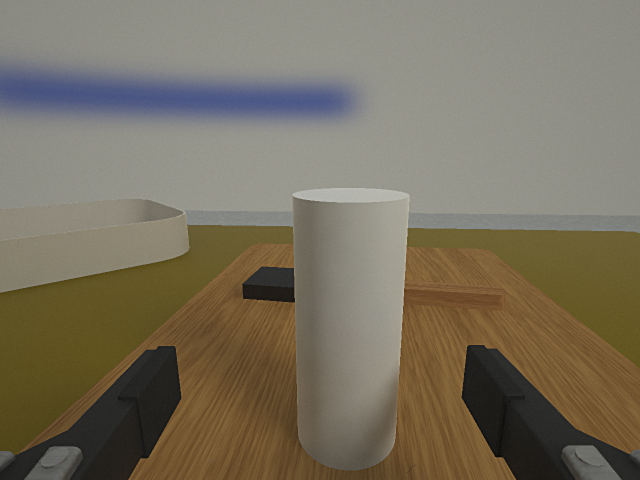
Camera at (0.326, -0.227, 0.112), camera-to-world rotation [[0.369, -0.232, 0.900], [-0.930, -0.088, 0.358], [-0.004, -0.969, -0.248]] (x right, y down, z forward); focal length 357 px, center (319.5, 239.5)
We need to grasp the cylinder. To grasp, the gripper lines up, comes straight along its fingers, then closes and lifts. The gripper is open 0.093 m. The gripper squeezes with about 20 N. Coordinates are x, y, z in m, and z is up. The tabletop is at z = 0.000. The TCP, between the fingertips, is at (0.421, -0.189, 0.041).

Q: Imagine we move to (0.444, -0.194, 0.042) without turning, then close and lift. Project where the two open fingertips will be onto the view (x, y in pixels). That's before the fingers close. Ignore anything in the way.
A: (230, 338) and (477, 337)

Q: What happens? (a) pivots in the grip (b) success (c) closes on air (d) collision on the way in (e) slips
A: b
